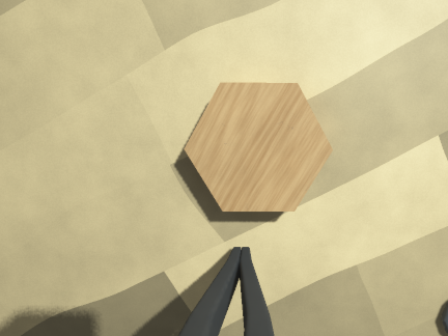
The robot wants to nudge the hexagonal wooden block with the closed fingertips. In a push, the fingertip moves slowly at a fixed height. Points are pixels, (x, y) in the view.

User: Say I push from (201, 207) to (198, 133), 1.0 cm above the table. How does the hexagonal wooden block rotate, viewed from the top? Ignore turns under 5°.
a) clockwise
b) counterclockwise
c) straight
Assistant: a

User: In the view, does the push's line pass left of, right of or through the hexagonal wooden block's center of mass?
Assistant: Left of it

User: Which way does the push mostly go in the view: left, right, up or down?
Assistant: up
